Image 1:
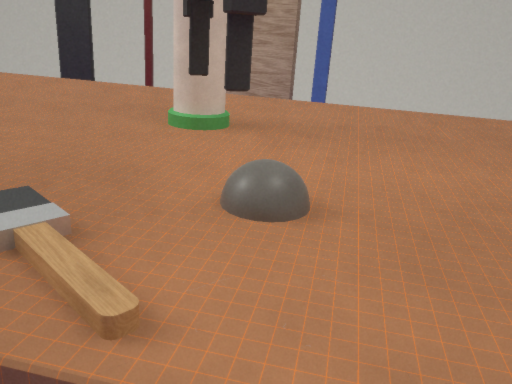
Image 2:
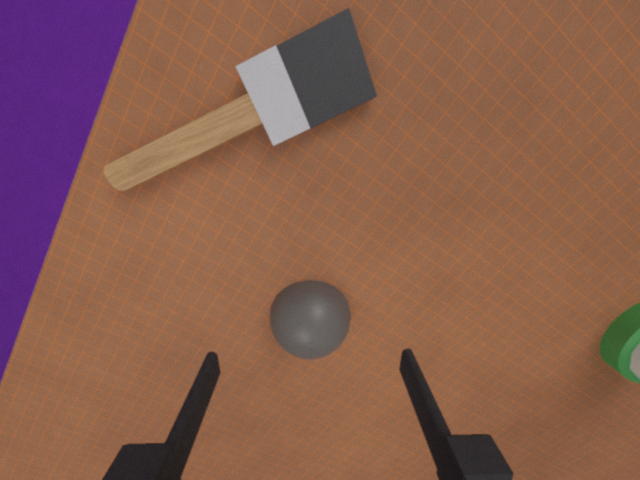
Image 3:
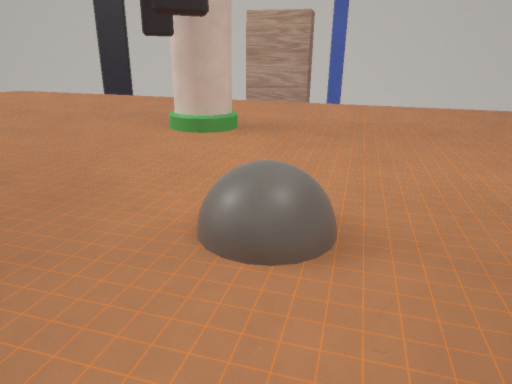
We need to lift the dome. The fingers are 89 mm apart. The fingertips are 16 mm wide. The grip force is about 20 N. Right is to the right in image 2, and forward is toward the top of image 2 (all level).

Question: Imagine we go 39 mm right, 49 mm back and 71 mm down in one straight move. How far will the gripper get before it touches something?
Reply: About 80 mm
